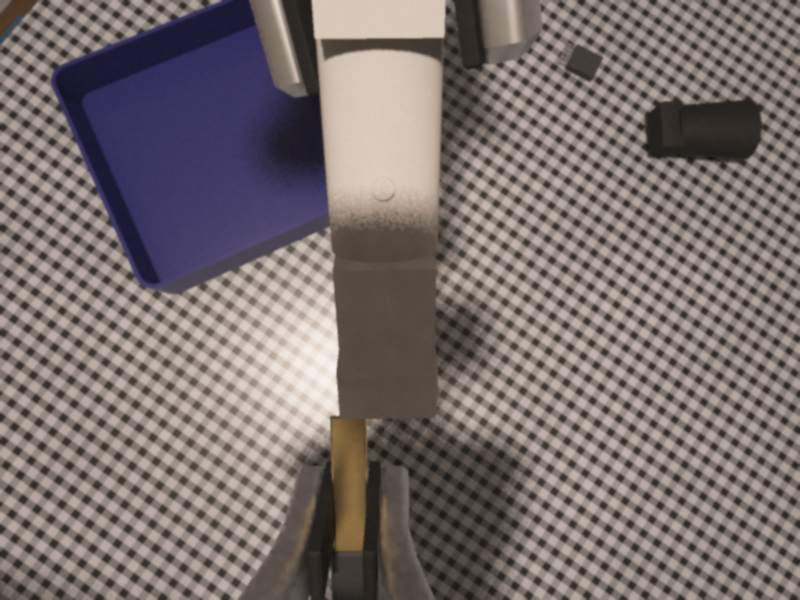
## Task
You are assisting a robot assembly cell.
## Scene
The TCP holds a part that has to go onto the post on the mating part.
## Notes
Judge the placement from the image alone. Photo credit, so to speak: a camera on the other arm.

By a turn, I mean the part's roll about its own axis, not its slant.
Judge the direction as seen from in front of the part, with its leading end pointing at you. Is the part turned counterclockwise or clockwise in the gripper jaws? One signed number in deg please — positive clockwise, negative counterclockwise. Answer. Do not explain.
+24.7

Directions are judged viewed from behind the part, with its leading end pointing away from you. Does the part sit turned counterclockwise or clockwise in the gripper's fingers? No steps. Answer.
Counterclockwise

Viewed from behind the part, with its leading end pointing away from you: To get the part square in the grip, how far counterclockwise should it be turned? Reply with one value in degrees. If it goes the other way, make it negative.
-24.7

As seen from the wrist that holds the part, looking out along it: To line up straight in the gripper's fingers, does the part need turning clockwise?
Yes
